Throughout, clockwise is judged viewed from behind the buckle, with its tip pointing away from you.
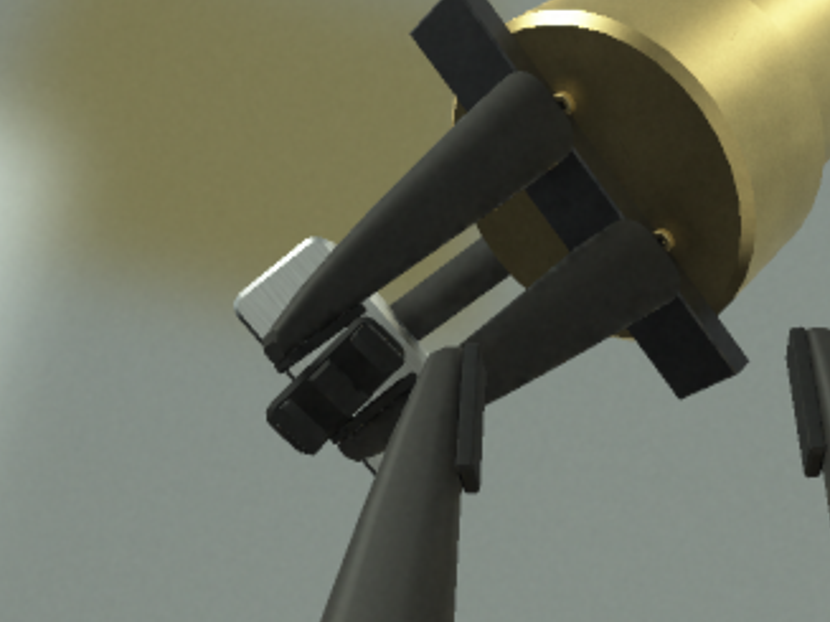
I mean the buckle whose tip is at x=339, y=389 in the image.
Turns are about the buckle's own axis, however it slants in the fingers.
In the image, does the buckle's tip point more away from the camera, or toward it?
Toward

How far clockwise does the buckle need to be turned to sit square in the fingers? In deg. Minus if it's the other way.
-9

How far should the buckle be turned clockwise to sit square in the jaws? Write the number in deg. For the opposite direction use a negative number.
-9
